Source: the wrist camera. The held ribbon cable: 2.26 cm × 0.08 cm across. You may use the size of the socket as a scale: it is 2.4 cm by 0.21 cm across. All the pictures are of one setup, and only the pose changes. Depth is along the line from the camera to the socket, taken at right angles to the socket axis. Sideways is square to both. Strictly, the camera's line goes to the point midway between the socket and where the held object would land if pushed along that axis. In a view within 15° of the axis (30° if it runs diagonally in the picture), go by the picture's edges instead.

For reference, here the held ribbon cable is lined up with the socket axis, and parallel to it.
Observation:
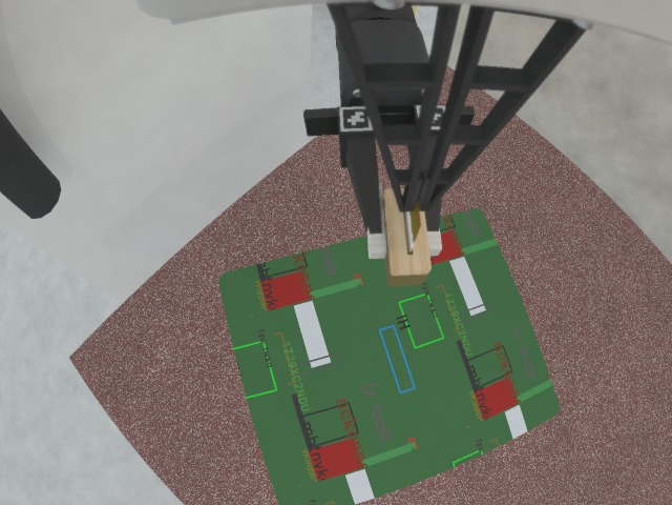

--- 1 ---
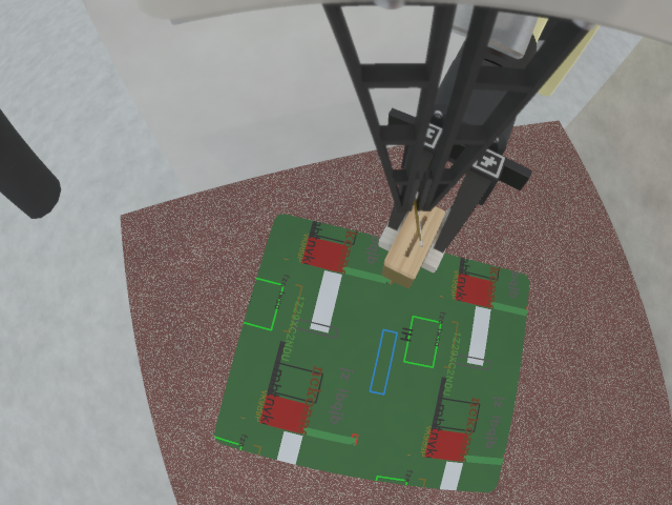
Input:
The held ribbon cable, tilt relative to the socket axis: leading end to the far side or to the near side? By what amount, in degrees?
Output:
11° to the far side
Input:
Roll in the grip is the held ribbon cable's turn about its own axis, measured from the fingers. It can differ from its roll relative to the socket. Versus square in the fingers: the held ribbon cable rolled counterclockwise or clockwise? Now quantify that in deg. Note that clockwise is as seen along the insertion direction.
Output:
1° counterclockwise
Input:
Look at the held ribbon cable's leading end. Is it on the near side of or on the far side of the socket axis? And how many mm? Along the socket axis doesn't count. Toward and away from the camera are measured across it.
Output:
5 mm to the near side
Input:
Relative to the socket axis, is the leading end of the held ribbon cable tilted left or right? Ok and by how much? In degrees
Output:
10° right
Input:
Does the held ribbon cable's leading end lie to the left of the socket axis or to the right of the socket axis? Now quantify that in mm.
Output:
1 mm left
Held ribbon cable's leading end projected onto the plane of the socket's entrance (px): [411, 243]

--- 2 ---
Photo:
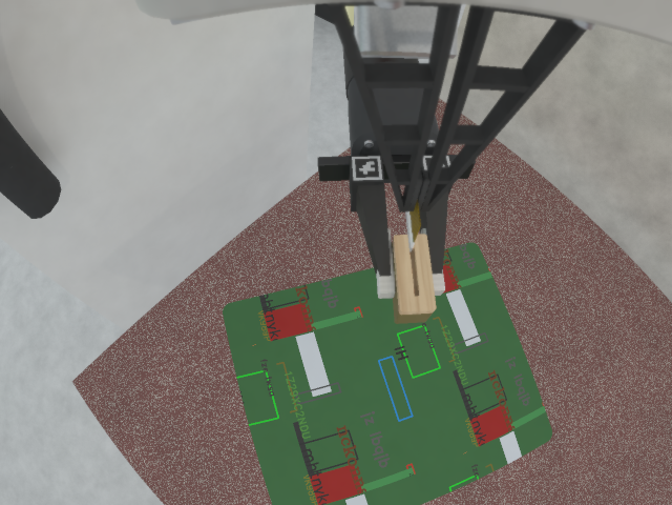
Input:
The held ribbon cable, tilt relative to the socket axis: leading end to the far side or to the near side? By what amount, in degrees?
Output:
4° to the far side
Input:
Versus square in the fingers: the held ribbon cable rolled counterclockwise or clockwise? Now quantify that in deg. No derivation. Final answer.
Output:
0°
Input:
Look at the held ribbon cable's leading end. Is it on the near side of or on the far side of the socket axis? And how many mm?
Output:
8 mm to the far side
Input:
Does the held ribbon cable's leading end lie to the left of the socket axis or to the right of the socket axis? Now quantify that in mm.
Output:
10 mm left
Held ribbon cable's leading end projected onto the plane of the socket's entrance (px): [400, 250]

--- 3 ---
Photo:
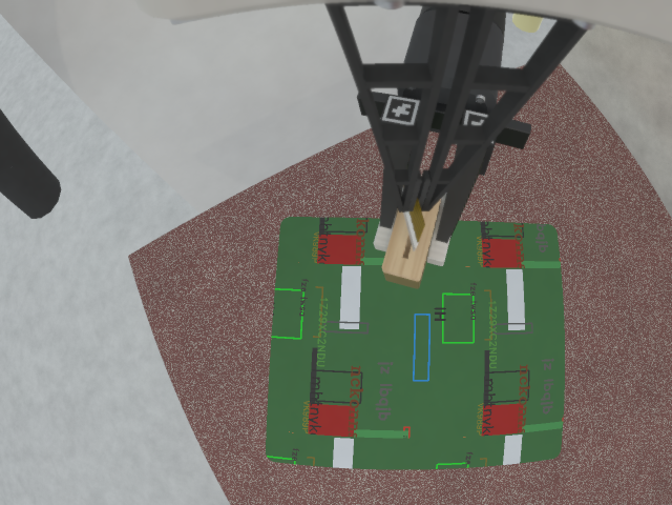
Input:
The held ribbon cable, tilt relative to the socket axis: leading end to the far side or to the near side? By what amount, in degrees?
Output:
5° to the near side
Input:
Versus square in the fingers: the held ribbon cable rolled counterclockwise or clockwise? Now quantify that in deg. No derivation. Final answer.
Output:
8° counterclockwise
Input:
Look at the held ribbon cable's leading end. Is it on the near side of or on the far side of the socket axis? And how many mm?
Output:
2 mm to the far side
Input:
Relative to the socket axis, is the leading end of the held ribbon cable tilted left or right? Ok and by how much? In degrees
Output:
8° left
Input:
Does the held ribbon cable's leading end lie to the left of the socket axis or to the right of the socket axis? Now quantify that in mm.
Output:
2 mm left
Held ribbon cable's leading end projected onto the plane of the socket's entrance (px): [407, 227]

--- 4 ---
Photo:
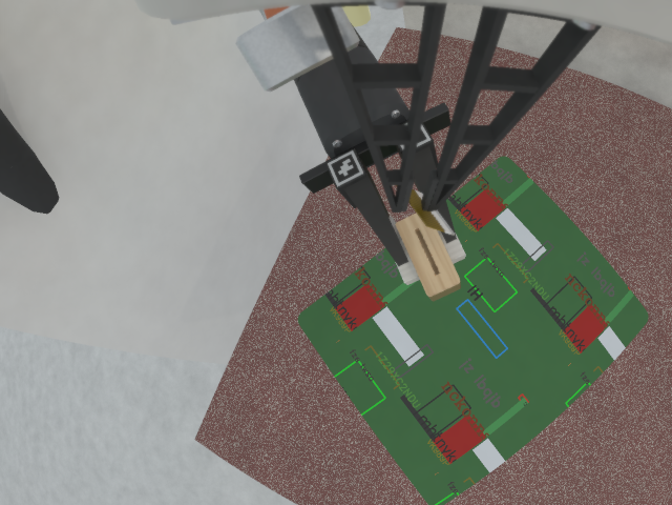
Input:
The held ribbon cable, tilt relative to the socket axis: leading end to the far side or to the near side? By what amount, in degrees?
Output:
2° to the far side
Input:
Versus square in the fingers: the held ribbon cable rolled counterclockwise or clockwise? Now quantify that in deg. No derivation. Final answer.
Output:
32° counterclockwise
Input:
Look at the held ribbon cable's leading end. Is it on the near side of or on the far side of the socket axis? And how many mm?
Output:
8 mm to the far side
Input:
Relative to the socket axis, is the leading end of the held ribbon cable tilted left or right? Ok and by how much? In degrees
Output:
21° right
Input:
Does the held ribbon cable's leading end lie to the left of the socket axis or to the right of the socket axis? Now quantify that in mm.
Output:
10 mm right
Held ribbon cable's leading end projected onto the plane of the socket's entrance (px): [442, 228]

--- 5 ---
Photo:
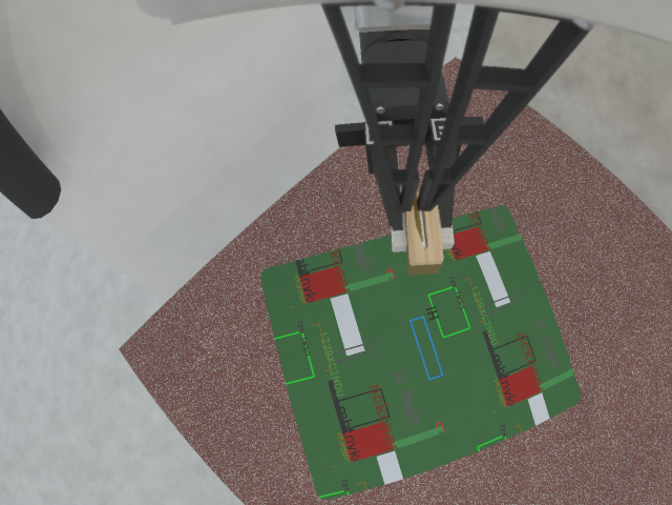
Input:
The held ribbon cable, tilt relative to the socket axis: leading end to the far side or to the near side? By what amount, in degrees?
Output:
3° to the far side
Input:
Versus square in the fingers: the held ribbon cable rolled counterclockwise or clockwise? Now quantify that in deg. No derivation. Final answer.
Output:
0°
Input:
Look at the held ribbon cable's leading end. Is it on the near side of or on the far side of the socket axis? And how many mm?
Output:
13 mm to the near side
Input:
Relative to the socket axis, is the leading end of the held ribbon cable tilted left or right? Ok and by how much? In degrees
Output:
11° right
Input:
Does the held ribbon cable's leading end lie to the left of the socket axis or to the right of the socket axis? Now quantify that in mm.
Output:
1 mm left
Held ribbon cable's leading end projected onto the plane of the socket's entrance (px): [418, 249]

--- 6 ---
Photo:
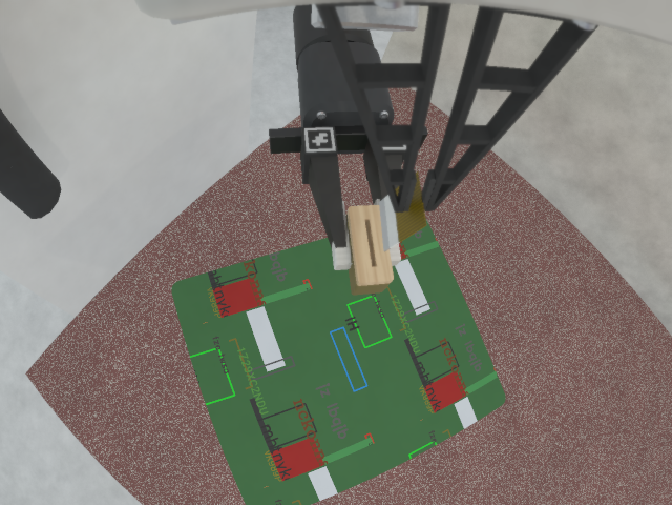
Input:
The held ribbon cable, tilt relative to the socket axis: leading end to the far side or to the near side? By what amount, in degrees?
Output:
12° to the near side
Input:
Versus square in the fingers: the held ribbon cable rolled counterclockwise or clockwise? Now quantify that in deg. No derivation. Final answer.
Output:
1° counterclockwise
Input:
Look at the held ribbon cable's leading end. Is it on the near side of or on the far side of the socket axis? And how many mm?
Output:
2 mm to the near side
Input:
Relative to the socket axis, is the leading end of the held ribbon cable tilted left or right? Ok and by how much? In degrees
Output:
18° left
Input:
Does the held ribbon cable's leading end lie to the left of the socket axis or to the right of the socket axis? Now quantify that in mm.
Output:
1 mm right
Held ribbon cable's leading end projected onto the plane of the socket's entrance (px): [371, 246]

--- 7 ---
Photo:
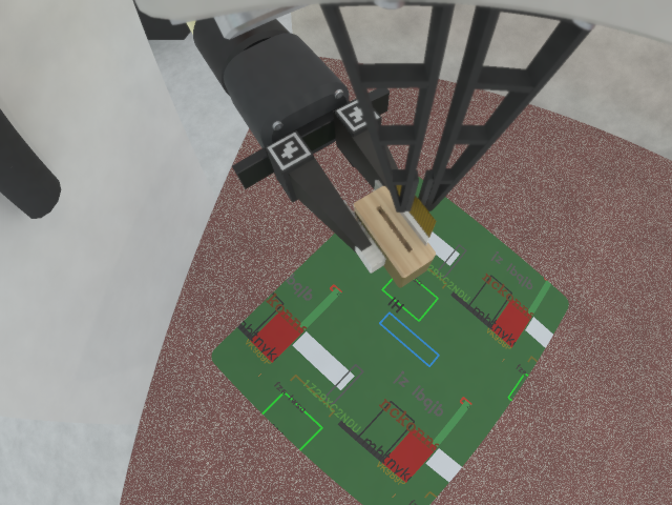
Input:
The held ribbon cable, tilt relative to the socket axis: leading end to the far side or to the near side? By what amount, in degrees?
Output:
2° to the far side
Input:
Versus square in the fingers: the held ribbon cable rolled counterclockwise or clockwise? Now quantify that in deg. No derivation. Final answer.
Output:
31° counterclockwise
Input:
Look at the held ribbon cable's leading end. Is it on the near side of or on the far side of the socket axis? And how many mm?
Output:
3 mm to the far side
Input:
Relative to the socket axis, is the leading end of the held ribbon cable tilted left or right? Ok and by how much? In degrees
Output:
1° right
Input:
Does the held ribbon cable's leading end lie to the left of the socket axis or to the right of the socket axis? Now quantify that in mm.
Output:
6 mm right
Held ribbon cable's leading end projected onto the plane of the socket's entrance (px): [410, 225]
